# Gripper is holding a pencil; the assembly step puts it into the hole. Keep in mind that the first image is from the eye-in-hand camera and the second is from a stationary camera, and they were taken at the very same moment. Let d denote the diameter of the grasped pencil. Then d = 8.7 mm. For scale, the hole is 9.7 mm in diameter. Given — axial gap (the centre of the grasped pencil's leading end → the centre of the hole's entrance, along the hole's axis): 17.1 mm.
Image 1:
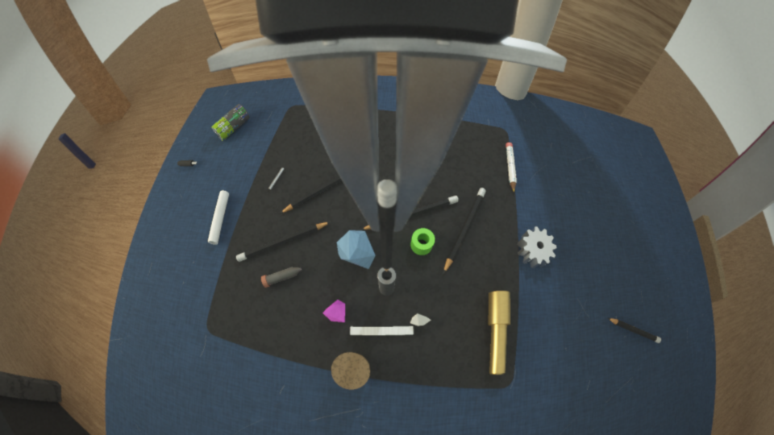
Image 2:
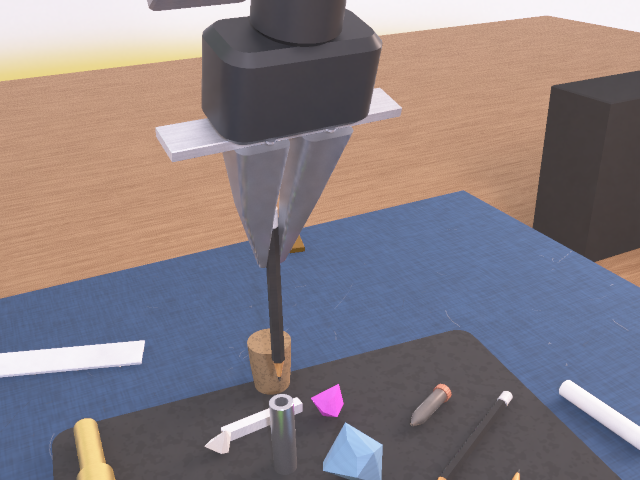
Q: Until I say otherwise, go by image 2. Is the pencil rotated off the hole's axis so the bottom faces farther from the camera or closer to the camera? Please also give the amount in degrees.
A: Farther, 2°
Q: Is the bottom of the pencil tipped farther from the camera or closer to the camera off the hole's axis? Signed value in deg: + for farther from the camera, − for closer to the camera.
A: +2
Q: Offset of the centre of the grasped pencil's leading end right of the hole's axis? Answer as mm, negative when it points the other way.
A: -0.2
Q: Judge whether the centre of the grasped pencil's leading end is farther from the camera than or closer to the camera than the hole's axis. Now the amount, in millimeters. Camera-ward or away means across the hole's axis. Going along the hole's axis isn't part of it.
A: Farther, 0.9 mm
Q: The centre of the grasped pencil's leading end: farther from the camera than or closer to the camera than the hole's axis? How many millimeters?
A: Farther, 0.9 mm
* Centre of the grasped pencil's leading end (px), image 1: (386, 271)
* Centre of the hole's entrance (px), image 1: (386, 275)
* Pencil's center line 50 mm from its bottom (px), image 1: (386, 250)
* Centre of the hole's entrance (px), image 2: (281, 401)
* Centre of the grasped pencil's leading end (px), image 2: (279, 381)
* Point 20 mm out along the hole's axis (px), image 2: (279, 378)
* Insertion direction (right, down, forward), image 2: [0.03, 0.89, 0.46]
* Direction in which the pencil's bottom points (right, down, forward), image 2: [0.01, 0.88, 0.48]
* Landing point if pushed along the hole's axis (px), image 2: (280, 400)
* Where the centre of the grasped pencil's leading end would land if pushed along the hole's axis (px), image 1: (386, 276)
